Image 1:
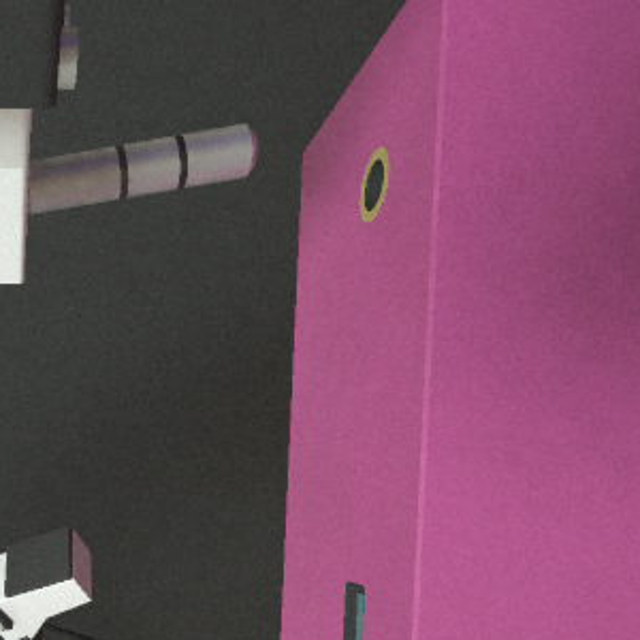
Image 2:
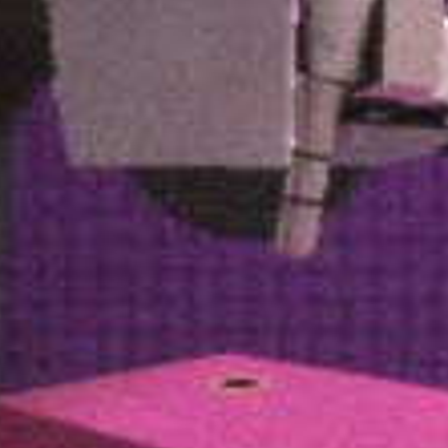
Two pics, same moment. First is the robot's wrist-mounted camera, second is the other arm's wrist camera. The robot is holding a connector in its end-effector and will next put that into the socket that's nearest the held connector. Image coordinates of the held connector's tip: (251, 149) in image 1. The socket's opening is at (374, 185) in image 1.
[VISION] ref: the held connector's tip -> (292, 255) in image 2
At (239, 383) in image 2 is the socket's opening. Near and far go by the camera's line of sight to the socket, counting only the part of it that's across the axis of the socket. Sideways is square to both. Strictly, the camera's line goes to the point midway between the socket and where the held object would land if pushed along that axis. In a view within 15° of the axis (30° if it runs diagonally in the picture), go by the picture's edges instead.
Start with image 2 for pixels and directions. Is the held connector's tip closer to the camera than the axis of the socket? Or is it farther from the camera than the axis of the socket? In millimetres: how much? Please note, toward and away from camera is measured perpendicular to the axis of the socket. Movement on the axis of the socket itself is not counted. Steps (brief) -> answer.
Image 2: tip at (292, 255), socket at (239, 383)
Image 1: tip at (251, 149), socket at (374, 185)
Let g be the gap along the axis, d the offset away from image 2's camera, and s the offset to the right in image 2
s ≈ 8.9 mm
In image 2 it looks 21.2 mm out along the axis: 0.98 g + 0.2 d - 0.01 s = 21.2
In image 1 it looks -4.4 mm across the axis (down is positive): -0.92 d + 0.4 s = -4.4
Solving: g = 20.0 mm, d = 8.7 mm
Final answer: 8.7 mm farther

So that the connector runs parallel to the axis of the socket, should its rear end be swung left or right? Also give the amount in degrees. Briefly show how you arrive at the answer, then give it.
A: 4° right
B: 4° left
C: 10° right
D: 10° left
Tip at (292, 255)
30 mm back along its center line: (324, 77)
If it were straight, that would be at (291, 74)
The difference has a component of 32.6 px right
At about 6.12 px/mm, that's 32.6 / 6.12 = 5.3 mm
Its rear end leans asin(5.3 / 30) = 10° that way, so its tip points left
Final answer: D
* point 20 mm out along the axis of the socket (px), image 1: (229, 187)
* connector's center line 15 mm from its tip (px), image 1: (135, 169)
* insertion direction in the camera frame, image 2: [0.01, 0.98, 0.20]
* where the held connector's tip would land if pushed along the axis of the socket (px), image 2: (293, 372)
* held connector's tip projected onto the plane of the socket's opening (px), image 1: (415, 146)

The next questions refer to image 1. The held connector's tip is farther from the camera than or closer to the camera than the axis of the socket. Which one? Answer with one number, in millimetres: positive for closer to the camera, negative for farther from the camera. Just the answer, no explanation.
11.6

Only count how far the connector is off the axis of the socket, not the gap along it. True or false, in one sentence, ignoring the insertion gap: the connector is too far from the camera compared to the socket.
False, it is not too far from the camera.
